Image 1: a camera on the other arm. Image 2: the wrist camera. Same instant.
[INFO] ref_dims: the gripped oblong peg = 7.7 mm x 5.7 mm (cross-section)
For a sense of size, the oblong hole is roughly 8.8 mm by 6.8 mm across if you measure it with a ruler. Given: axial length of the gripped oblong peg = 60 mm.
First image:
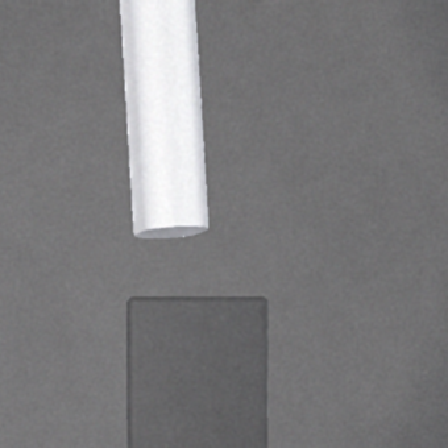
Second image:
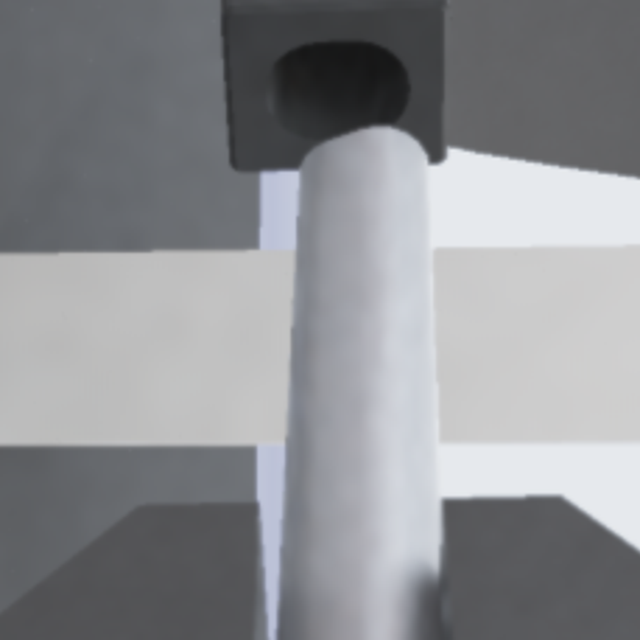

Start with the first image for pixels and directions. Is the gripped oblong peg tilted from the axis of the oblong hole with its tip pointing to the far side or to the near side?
Near side

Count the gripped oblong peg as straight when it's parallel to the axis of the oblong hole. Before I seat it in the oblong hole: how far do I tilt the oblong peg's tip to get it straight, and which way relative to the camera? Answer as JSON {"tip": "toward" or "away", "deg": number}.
{"tip": "away", "deg": 3}

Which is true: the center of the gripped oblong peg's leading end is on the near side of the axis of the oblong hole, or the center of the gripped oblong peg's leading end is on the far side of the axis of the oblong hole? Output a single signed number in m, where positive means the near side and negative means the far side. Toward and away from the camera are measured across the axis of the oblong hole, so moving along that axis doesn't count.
0.001

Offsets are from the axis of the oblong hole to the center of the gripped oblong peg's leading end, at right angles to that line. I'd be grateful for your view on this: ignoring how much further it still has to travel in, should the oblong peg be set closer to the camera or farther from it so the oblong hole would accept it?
farther

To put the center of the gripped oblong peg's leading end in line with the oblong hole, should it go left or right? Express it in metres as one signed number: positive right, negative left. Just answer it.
0.002

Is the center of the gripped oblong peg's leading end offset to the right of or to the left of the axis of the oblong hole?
Left

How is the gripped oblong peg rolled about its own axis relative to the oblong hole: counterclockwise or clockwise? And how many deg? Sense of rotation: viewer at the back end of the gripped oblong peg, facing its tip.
Counterclockwise, 21°

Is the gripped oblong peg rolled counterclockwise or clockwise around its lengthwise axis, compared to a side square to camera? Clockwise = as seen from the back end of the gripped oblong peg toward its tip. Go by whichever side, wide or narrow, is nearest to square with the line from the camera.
Counterclockwise
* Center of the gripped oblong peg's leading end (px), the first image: (171, 232)
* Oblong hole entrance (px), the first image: (197, 297)
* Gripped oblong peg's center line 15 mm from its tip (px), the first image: (160, 58)
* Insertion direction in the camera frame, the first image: [0.00, 1.00, 0.05]
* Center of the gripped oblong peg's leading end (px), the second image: (363, 173)
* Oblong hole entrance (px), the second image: (337, 91)
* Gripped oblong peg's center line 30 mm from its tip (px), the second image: (360, 557)
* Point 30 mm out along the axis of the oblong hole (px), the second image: (360, 412)
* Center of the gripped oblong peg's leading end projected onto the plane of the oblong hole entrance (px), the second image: (359, 123)
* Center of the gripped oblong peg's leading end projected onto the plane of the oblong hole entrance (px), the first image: (171, 297)
